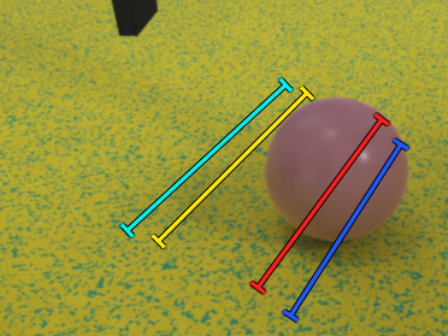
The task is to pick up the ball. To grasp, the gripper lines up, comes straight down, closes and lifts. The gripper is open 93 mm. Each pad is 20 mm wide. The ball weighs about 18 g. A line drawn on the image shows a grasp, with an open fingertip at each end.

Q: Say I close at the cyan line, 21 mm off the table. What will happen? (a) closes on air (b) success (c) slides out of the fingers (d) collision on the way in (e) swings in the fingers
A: a
